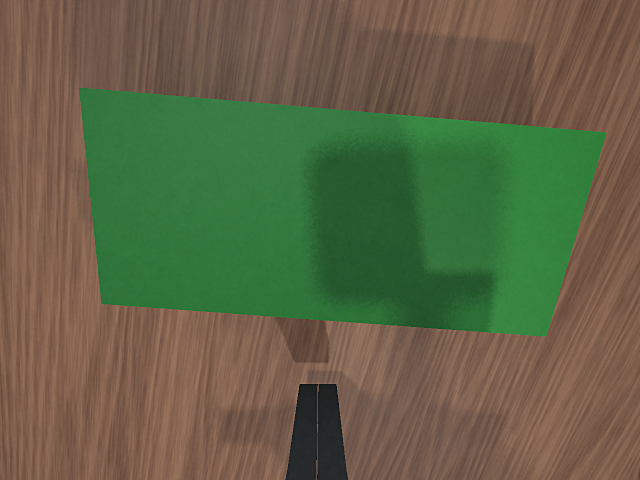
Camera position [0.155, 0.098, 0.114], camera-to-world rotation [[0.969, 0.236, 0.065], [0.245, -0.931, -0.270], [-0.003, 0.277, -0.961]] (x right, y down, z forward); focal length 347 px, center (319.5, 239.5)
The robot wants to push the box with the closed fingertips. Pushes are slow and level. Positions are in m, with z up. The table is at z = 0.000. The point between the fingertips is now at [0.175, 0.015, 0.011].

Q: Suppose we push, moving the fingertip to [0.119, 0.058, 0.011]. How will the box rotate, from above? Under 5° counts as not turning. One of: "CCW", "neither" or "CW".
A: CW

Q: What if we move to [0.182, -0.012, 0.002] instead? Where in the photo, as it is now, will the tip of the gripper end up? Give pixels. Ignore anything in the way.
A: [317, 436]

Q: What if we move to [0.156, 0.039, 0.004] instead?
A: [282, 311]
